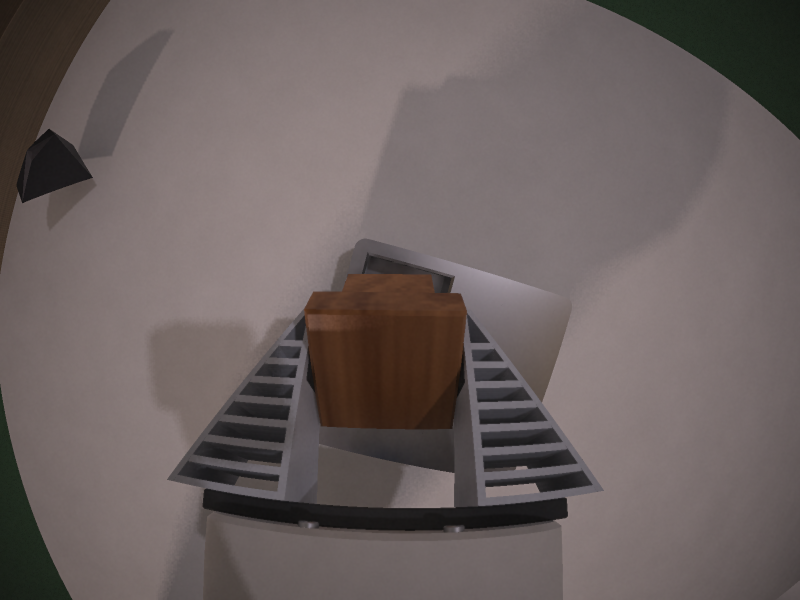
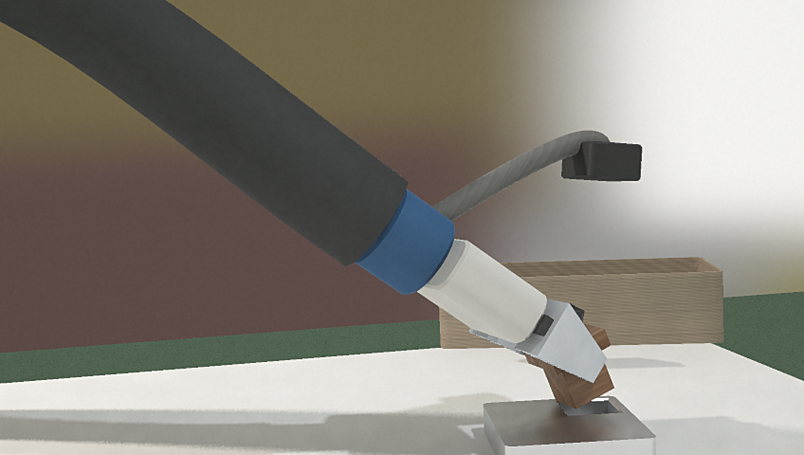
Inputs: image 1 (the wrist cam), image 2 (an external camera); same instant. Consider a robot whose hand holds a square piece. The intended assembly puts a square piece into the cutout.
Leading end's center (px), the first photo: [389, 311]
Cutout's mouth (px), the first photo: [399, 307]
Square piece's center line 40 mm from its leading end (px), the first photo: [385, 376]
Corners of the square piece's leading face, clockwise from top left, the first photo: [348, 273], [431, 274], [427, 345], [352, 344]
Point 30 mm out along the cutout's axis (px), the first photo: [404, 318]
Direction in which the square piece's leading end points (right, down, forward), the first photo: [0.01, -0.45, 0.89]
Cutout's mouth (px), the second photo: [588, 406]
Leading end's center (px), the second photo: [584, 394]
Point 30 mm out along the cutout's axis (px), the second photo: [587, 361]
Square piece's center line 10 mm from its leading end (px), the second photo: [579, 380]
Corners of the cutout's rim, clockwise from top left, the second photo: [557, 401], [607, 398], [621, 412], [568, 415]
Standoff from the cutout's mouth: 7 mm
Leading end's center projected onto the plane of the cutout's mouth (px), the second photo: [584, 405]
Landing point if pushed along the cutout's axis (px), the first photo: [389, 308]

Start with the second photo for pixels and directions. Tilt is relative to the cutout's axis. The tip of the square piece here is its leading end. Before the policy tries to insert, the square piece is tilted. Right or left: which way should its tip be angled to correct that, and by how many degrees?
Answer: Left, 19 degrees

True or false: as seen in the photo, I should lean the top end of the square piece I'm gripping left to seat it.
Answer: False

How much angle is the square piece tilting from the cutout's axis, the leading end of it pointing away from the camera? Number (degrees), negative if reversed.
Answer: +8

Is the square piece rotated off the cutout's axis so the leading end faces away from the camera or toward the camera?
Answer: Away

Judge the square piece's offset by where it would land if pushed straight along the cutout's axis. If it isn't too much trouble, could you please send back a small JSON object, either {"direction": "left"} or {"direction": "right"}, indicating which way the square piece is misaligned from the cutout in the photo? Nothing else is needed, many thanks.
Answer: {"direction": "left"}

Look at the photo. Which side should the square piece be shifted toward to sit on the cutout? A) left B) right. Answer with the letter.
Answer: B

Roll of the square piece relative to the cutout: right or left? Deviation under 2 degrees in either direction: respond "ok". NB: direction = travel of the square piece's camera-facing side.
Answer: Right

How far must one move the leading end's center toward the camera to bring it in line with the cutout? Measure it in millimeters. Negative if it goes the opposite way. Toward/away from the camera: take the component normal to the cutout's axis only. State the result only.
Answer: +3

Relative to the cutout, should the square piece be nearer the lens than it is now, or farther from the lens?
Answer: Nearer

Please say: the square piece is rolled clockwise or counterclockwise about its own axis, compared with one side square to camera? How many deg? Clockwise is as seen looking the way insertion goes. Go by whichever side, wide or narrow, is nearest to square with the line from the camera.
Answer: Counterclockwise, 22 degrees
